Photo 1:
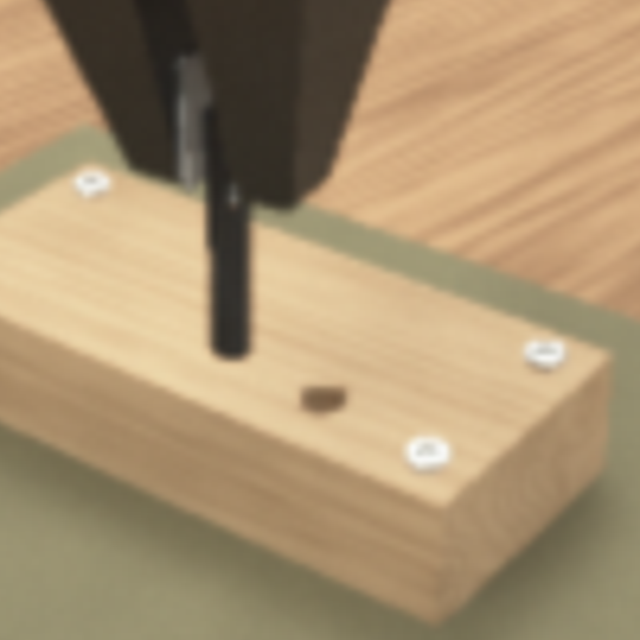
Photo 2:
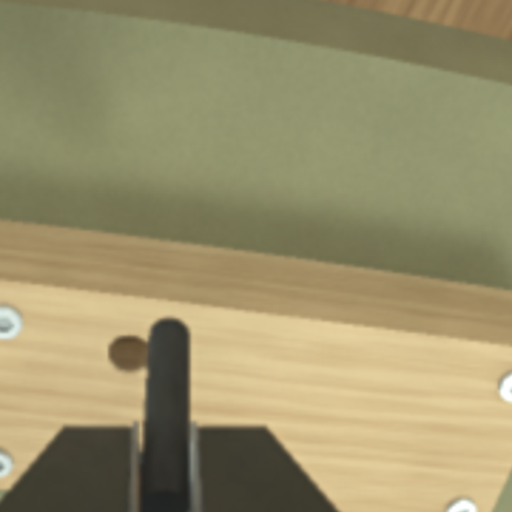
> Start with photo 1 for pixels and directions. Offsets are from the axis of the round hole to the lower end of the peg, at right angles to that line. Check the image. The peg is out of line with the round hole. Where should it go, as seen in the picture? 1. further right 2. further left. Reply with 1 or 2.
1
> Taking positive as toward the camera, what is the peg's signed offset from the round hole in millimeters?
+5.9 mm
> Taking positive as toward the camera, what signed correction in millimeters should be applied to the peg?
-5.9 mm
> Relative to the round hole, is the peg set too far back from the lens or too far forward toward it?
Too far forward toward the lens, 5.9 mm.
